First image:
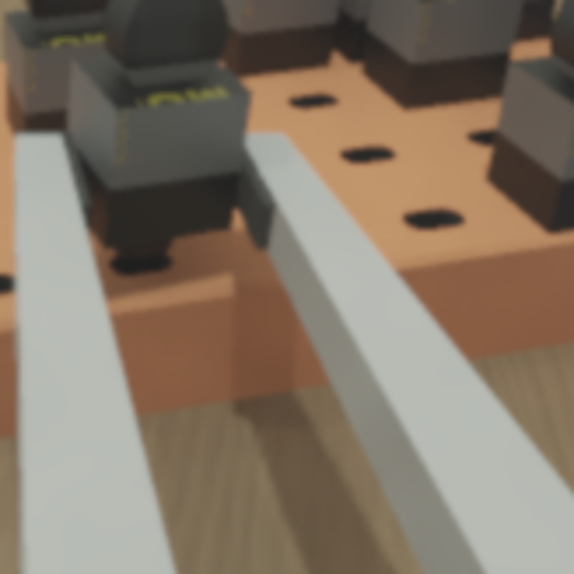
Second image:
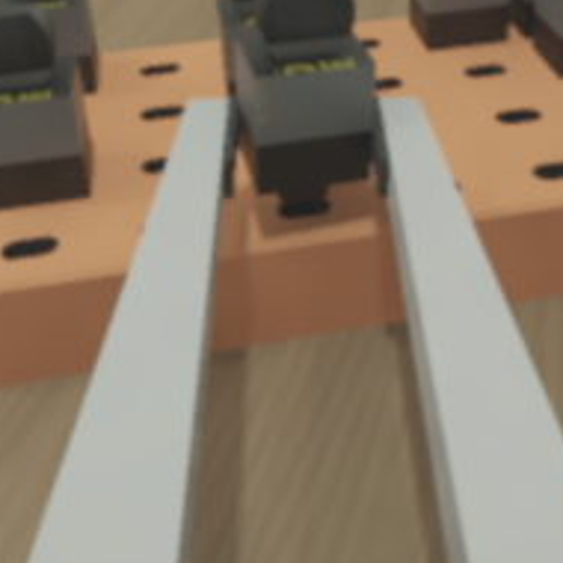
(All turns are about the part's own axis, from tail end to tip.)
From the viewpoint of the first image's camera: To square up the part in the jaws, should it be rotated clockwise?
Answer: Yes
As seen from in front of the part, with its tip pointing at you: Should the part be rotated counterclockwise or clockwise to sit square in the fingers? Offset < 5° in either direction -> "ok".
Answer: Counterclockwise
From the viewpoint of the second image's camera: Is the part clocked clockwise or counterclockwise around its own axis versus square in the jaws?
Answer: Counterclockwise
